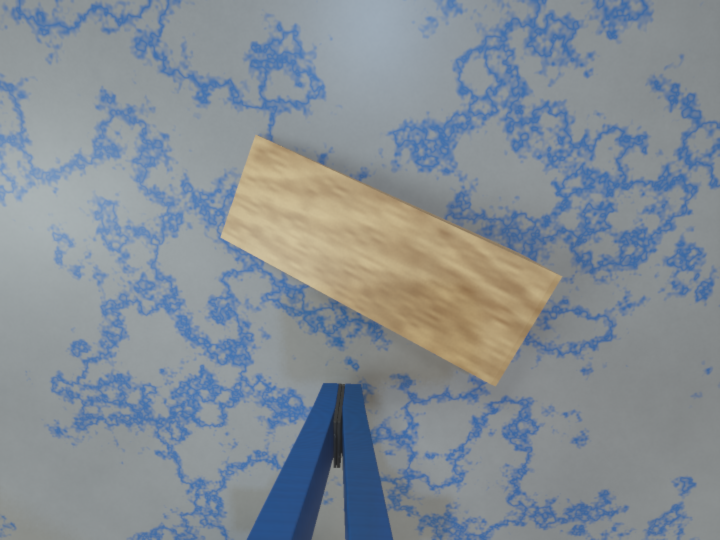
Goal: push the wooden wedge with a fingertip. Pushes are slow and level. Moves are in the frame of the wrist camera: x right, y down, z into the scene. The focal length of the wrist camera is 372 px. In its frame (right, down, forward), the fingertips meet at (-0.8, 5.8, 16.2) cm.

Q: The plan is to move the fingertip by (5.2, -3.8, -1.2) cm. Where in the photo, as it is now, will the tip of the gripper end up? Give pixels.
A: (469, 320)

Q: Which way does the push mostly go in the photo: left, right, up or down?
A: right

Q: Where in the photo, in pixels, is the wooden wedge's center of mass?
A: (408, 267)

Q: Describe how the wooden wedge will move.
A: It slides, and turns counterclockwise by about 20° (seen from above).

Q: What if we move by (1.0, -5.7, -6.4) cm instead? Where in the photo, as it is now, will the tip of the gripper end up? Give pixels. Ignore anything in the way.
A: (366, 274)

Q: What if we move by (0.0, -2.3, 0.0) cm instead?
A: (342, 352)
